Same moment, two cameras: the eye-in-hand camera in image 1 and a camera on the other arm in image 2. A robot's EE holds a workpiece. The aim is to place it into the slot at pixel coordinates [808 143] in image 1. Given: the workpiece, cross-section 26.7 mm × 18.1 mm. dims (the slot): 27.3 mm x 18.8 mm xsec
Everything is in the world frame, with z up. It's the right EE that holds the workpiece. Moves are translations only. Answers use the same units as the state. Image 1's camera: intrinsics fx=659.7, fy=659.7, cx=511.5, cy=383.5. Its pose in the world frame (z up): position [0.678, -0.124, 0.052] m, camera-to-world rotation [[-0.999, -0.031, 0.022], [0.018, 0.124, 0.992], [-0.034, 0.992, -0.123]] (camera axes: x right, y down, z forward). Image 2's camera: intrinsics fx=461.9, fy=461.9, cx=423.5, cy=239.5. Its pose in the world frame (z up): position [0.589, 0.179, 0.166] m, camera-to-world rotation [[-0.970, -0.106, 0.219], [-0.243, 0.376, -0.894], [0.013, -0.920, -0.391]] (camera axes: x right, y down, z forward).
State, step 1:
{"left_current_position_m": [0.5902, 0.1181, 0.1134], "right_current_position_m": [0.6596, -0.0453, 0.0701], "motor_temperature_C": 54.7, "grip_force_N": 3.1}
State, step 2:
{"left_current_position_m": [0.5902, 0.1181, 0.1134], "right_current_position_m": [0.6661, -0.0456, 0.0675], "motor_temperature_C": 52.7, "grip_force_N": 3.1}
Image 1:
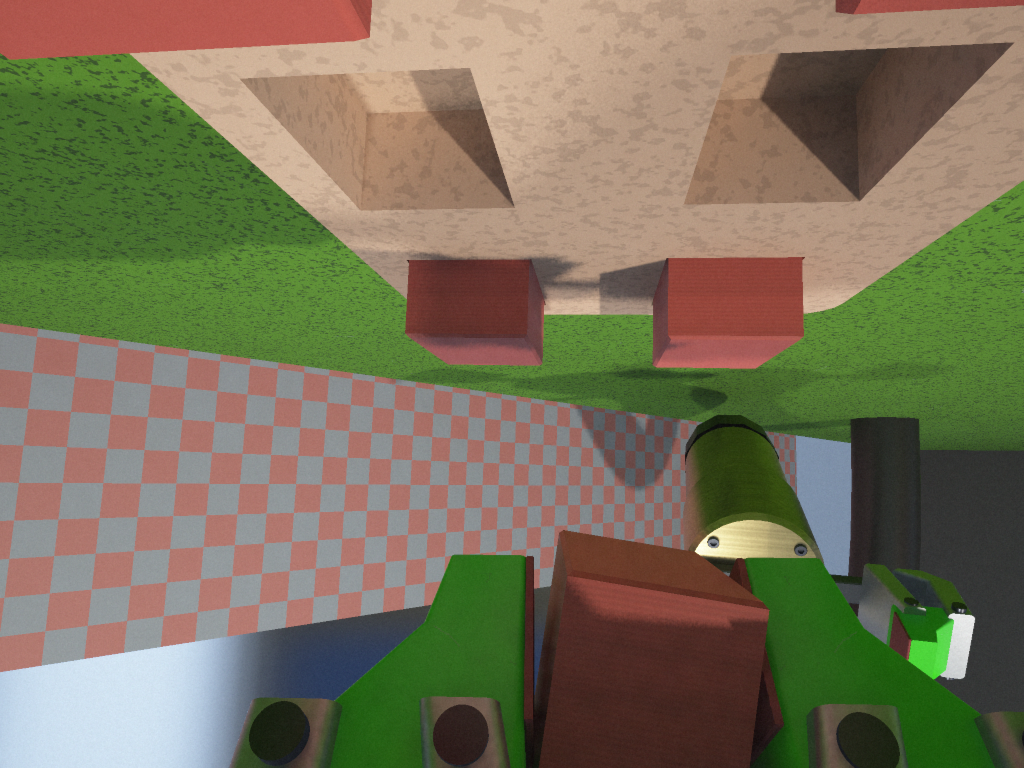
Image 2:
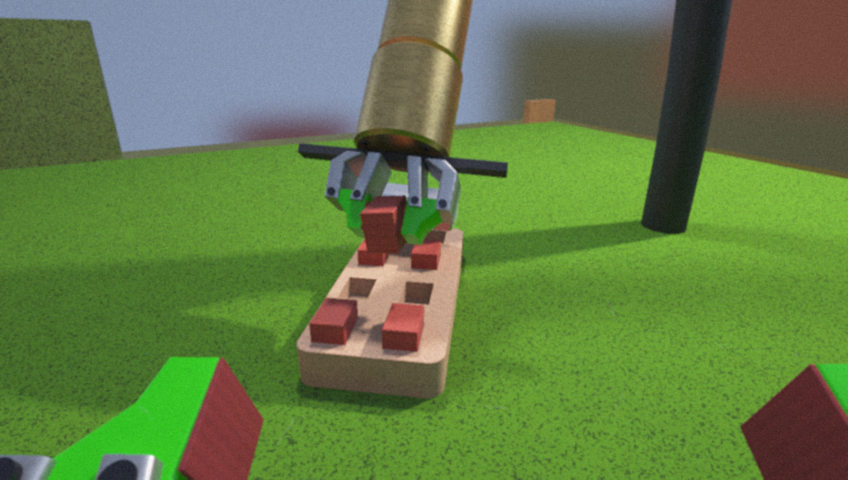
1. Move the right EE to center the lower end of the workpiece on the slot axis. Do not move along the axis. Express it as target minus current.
[-0.0113, -0.0174, 0.0000]
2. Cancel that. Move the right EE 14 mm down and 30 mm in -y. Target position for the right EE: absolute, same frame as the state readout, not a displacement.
[0.6661, -0.0756, 0.0535]
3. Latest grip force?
3.1 N
